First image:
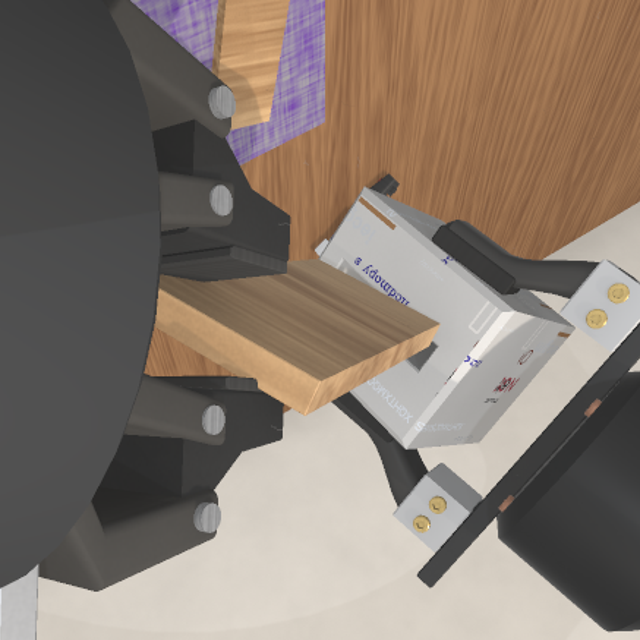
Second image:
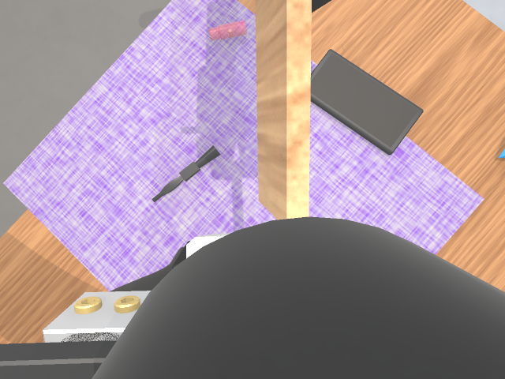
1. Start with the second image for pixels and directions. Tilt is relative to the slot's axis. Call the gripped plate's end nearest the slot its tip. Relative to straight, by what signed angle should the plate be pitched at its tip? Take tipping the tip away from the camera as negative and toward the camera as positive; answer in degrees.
+18°
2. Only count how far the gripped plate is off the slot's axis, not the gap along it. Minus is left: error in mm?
3 mm
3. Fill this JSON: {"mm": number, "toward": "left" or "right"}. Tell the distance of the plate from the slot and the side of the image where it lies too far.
{"mm": 3, "toward": "right"}
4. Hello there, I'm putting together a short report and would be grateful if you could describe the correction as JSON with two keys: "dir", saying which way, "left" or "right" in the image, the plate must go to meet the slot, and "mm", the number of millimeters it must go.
{"dir": "left", "mm": 3}
